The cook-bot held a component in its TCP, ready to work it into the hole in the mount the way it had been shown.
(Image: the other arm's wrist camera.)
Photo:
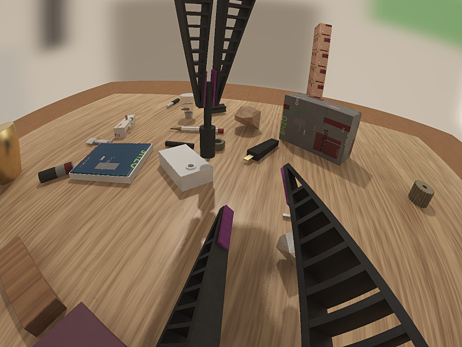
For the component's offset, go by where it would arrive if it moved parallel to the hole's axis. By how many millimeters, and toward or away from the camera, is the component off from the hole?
5 mm away from the camera.
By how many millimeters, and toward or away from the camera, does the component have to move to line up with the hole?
5 mm toward the camera.
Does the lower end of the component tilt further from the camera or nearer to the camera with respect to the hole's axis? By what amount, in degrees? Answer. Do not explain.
0°
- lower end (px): [207, 160]
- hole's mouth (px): [190, 165]
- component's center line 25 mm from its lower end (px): [207, 138]
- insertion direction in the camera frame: [-0.05, 0.84, 0.53]
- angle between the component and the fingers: 6°
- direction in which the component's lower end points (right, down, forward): [-0.05, 0.84, 0.53]
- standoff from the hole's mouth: 2 mm
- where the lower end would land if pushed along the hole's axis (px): [207, 162]
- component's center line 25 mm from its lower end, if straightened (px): [207, 138]
